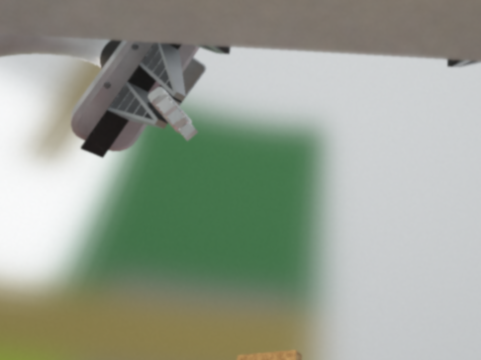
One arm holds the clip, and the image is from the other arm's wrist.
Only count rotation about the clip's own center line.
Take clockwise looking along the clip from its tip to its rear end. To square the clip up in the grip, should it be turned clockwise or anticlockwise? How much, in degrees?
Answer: Anticlockwise, 19.7°

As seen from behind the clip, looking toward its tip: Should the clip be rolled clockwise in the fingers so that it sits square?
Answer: Yes

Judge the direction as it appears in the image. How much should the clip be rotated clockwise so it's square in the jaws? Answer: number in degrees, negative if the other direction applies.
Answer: -19.7

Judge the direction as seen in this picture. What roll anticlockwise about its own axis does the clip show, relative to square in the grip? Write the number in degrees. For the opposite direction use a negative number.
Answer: -19.7
